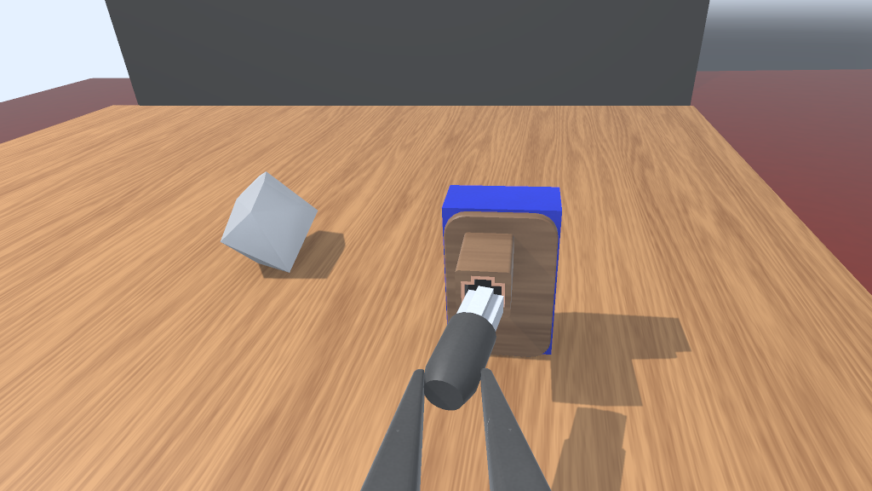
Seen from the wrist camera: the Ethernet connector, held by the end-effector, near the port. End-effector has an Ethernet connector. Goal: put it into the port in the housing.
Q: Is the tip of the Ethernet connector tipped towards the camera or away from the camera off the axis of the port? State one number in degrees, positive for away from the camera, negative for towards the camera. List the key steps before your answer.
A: Tip at x=486, y=300
30 mm back along its center line: x=456, y=365
If it were straight, that would be at x=477, y=363
The difference has a component of 7.4 px away from the camera
At about 2.75 px/mm, that's 7.4 / 2.75 = 2.7 mm
Its rear end leans asin(2.7 / 30) = 5° that way, so its tip points towards the camera
Answer: -5
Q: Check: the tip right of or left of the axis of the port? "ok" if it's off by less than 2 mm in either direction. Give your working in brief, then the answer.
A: Tip at x=486, y=300, port at x=482, y=294
Gap along the axis ≈ 3.3 mm
Pushed straight in, it lands at x=487, y=294
Its miss has a component of 4.1 px right
Scale that way ≈ 3.05 px/mm
Offset = 4.1 / 3.05 = 1.3 mm
Answer: ok
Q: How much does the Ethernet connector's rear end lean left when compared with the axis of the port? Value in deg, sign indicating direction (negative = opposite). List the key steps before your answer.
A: Tip at x=486, y=300
30 mm back along its center line: x=456, y=365
If it were straight, that would be at x=477, y=363
The difference has a component of 20.3 px left
At about 3.64 px/mm, that's 20.3 / 3.64 = 5.6 mm
Its rear end leans asin(5.6 / 30) = 11° that way, so its tip points right
Answer: 11
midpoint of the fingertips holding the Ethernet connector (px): x=452, y=377
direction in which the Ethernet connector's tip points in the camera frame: [0.35, -0.52, 0.78]
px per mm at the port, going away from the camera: 2.5
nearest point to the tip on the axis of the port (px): x=482, y=300
